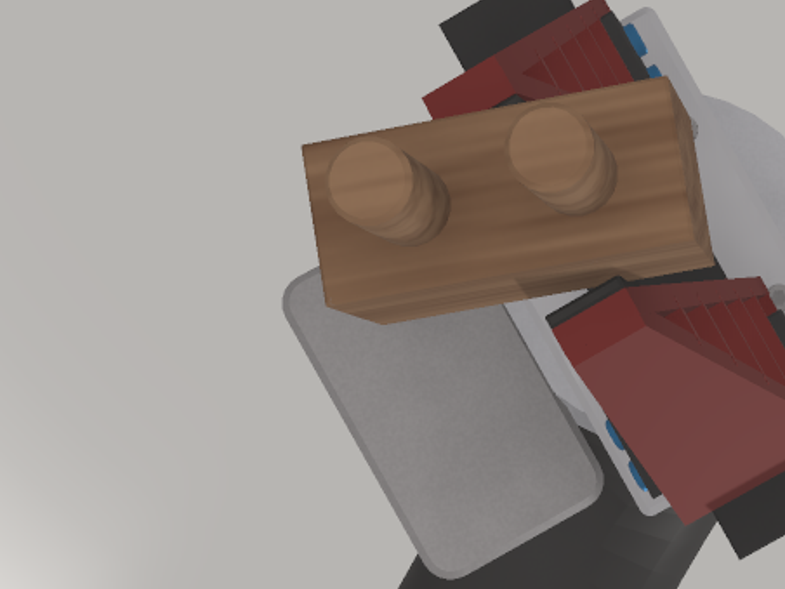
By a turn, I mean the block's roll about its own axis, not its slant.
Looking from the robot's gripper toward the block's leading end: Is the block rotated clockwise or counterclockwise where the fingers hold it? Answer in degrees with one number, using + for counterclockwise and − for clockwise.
20

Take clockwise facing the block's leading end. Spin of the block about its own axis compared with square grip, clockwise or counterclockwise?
clockwise

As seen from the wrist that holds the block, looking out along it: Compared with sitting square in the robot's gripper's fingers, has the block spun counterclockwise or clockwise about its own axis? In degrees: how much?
20° counterclockwise
